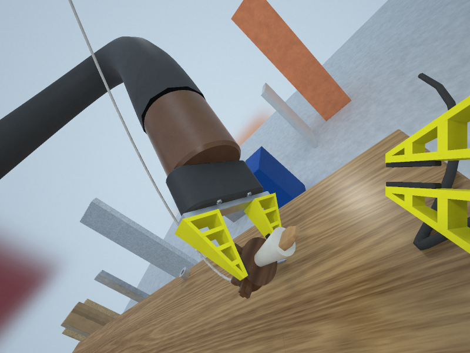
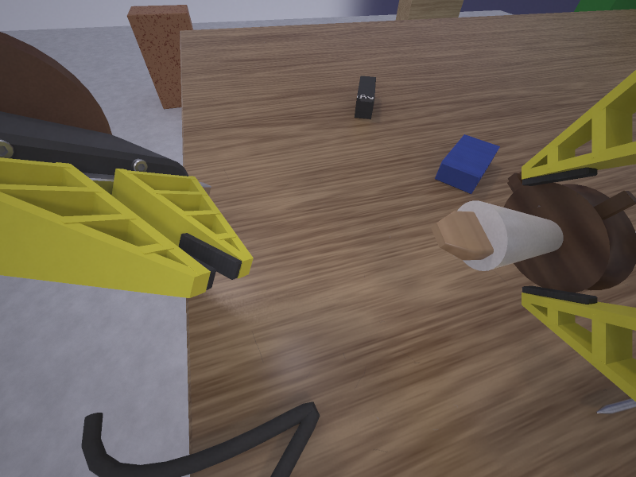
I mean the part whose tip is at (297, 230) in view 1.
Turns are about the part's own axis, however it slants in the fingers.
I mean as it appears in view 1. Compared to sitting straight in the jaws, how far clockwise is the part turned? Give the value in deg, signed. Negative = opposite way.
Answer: -31
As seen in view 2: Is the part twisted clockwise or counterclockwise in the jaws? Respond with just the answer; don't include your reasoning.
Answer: Counterclockwise
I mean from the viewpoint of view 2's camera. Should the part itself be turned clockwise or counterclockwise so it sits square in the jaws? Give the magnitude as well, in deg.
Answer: 31° clockwise
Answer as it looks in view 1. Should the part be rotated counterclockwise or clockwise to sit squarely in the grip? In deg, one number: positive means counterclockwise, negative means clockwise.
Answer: -31
